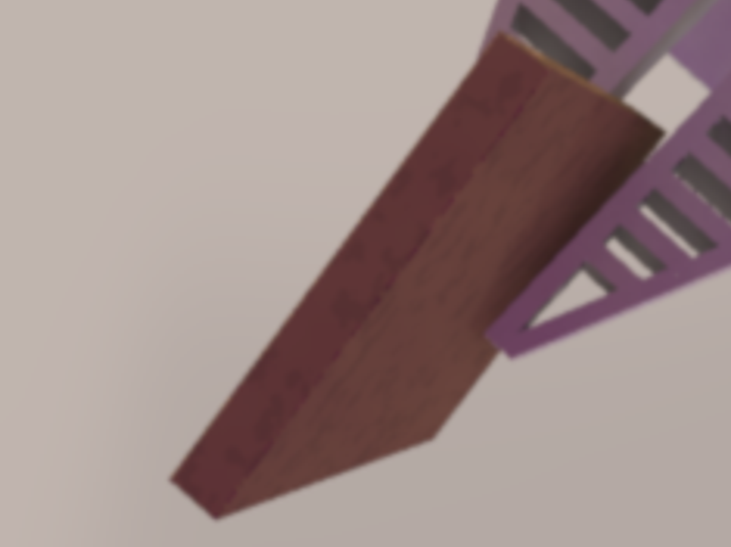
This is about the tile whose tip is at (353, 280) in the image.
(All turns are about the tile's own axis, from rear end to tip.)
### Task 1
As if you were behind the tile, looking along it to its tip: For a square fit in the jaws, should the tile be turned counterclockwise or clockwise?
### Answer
Counterclockwise
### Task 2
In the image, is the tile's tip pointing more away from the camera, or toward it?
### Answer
Toward
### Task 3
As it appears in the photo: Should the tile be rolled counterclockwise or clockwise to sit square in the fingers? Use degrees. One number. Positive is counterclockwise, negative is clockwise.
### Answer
-6
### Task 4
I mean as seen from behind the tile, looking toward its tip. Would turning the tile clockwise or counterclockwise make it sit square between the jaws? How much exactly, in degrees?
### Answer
Counterclockwise, 6°
